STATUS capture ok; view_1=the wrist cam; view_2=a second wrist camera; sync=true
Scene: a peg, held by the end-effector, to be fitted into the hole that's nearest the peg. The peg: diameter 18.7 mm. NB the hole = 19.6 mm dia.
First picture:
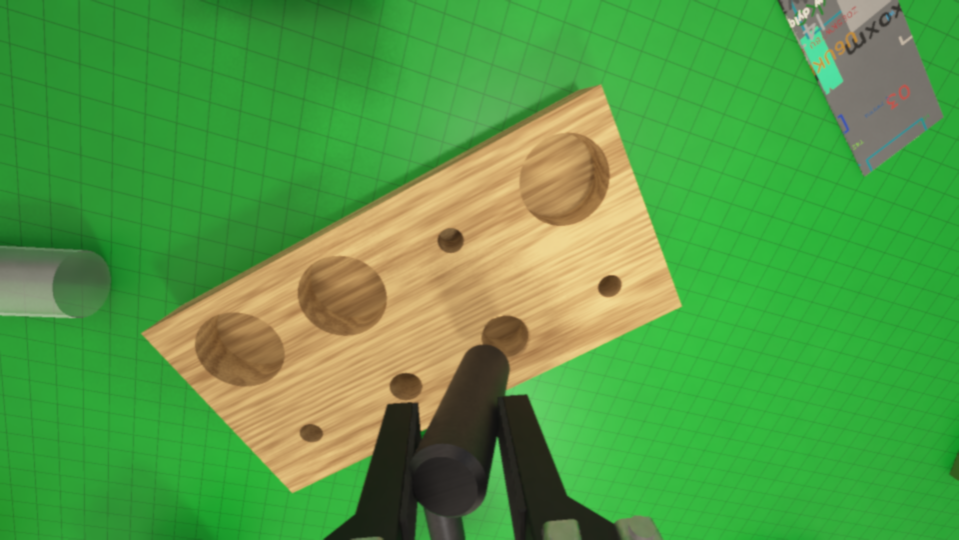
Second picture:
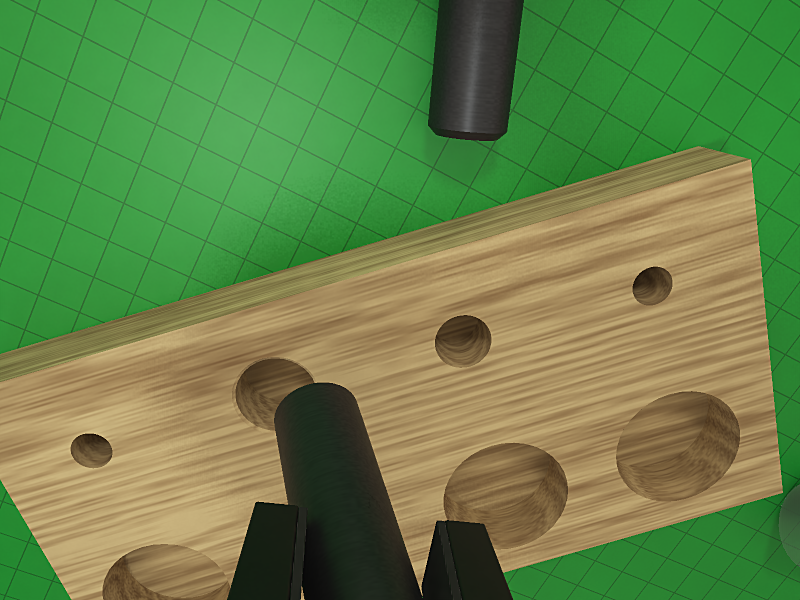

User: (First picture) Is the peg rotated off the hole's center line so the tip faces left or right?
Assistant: right
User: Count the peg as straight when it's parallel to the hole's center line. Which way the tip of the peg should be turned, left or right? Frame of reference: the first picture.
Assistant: It should be turned to the left.
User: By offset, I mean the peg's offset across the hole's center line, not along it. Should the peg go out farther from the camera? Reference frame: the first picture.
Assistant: No
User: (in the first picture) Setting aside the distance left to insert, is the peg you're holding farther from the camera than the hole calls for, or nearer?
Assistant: Farther
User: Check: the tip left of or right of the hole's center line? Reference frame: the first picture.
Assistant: left
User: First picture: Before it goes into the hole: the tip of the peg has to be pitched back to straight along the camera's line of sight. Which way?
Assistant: Toward the lens
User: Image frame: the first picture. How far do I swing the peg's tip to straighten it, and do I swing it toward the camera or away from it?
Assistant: 12°, toward the camera
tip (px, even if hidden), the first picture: (485, 365)
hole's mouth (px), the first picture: (505, 337)
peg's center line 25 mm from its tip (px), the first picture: (475, 396)
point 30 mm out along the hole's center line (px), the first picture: (517, 381)
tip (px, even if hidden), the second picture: (315, 410)
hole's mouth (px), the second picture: (276, 396)
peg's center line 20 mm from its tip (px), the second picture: (331, 475)
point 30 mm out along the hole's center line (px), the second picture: (262, 468)
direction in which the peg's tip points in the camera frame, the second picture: [-0.27, -0.52, 0.81]
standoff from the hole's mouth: 12.6 mm
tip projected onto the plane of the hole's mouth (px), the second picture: (317, 384)
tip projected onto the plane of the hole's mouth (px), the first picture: (483, 348)
